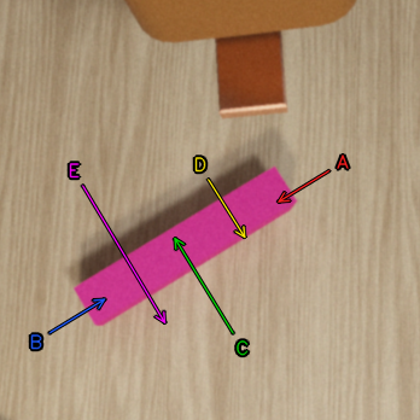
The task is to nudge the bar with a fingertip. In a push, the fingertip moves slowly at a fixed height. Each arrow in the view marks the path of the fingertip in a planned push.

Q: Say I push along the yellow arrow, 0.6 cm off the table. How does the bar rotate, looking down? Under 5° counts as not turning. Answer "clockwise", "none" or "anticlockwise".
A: clockwise

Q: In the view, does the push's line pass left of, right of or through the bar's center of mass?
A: Right of it

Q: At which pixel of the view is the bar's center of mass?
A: (186, 247)

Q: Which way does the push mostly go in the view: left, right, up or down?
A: down

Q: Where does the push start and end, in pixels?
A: From (208, 179) to (244, 237)
